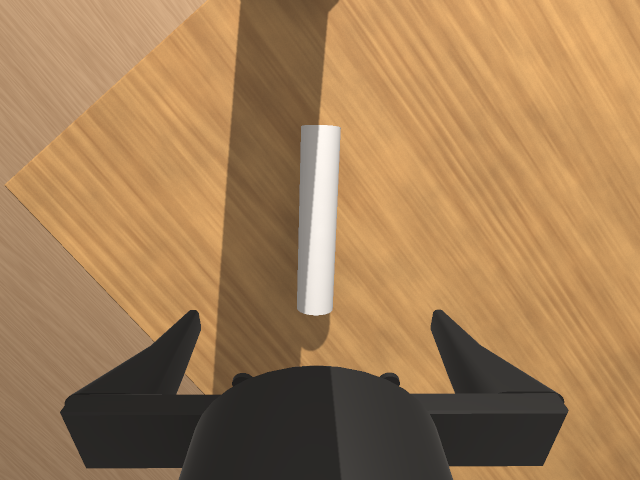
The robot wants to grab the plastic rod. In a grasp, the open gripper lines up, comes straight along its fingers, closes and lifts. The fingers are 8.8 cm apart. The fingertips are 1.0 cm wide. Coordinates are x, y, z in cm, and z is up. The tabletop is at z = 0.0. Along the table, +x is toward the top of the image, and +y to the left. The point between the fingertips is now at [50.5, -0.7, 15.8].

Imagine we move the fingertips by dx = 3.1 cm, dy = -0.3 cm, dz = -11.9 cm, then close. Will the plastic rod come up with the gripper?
No.

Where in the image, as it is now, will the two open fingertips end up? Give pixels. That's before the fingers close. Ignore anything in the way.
[256, 204] and [384, 204]

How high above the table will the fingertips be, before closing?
3.9 cm
